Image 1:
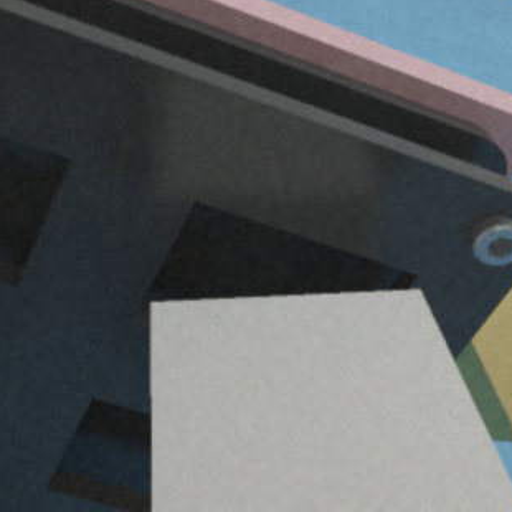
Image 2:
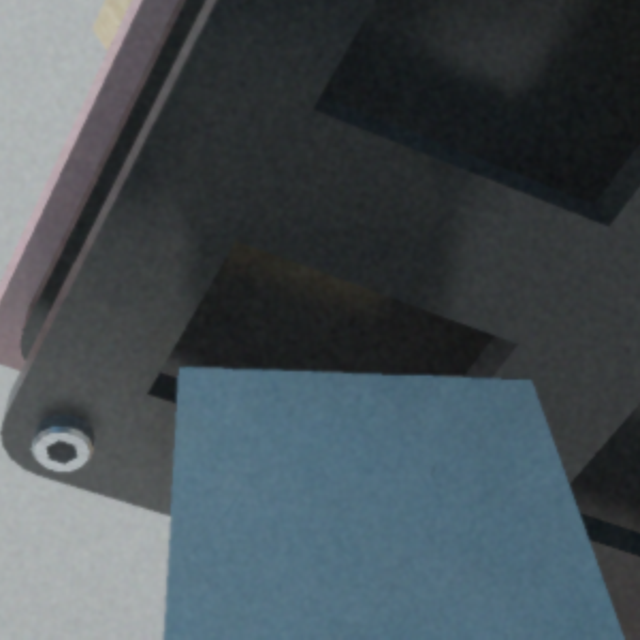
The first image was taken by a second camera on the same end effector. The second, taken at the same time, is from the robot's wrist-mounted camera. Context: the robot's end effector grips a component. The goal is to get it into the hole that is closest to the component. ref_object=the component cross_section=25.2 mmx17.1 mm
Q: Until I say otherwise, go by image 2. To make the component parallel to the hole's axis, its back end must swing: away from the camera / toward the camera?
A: Toward
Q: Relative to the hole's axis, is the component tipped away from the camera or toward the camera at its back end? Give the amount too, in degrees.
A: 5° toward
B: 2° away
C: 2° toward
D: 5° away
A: B
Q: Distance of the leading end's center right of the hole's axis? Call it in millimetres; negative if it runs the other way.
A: 0.0
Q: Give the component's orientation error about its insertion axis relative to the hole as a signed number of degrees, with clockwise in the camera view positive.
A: -24°
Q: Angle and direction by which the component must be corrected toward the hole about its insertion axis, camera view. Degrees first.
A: 24° clockwise
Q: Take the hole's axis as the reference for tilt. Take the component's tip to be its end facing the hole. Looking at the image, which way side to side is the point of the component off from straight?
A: Right
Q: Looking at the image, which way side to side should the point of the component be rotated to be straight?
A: Left
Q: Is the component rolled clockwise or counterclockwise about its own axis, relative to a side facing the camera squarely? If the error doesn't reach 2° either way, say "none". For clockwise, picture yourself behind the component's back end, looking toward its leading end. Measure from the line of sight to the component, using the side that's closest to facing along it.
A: Clockwise
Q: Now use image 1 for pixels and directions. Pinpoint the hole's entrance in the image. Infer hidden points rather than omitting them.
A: [273, 298]
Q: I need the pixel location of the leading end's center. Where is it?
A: [282, 358]
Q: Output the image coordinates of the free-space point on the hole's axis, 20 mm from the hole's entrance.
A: [302, 484]
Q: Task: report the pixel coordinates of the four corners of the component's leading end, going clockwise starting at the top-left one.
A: [159, 302], [409, 290], [395, 409], [164, 421]
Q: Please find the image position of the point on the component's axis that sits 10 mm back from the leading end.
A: [302, 454]
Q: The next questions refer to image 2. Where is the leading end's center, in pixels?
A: [343, 446]
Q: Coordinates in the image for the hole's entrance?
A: [329, 369]
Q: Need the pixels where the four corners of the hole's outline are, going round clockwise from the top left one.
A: [235, 240], [518, 344], [411, 481], [146, 394]
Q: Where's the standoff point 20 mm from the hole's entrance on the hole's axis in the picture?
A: [372, 610]
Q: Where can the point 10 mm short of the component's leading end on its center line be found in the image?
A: [360, 577]
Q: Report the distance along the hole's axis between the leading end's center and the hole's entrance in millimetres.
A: 7.6 mm
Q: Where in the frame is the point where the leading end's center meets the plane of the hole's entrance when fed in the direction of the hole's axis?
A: [329, 369]
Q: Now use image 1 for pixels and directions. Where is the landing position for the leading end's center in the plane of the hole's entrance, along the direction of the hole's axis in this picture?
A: [273, 298]
